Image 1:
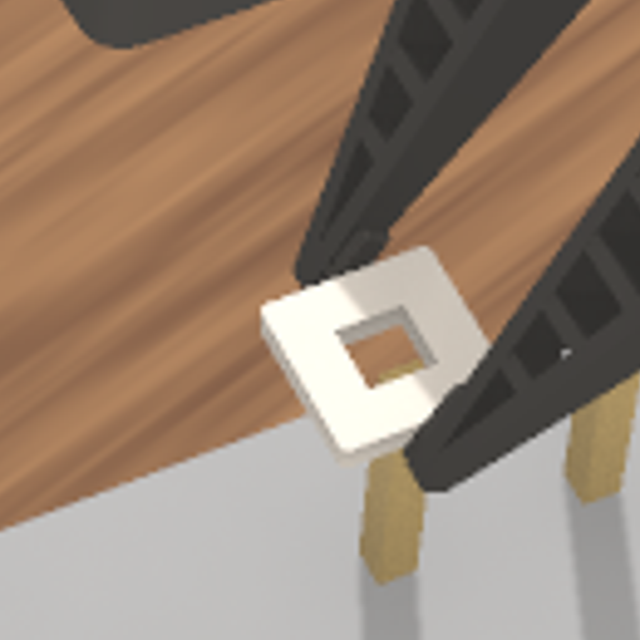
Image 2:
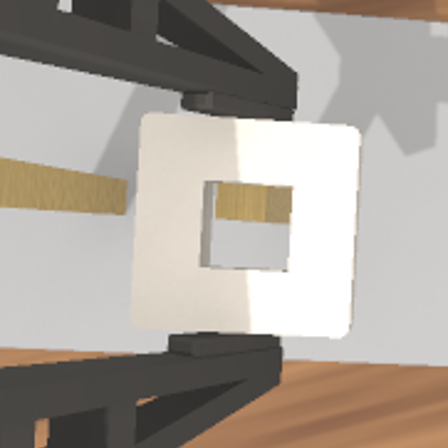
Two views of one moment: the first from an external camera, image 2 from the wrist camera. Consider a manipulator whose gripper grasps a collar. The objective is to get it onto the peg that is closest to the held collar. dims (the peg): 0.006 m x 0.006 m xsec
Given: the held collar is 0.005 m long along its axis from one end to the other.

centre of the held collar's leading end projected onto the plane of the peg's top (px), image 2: [254, 226]
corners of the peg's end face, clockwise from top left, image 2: [217, 169], [267, 172], [264, 221], [214, 218]
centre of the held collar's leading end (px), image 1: [384, 366]
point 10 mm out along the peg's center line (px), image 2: [220, 191]
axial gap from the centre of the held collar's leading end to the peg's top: 0.1 mm
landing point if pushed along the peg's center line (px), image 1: [384, 367]
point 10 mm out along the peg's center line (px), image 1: [414, 340]
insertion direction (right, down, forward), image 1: [-0.03, 0.63, 0.78]
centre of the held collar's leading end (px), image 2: [254, 226]
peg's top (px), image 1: [409, 383]
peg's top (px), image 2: [241, 195]
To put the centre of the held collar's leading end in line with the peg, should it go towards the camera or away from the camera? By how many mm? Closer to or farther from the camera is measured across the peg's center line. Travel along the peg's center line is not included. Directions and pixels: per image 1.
towards, 2.2 mm
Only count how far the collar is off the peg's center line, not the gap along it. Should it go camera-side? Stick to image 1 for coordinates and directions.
Yes.
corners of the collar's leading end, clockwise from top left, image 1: [256, 326], [425, 263], [512, 406], [341, 472]
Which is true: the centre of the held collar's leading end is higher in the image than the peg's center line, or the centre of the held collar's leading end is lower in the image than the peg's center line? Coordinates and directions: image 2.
lower
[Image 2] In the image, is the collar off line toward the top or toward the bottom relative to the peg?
Toward the bottom
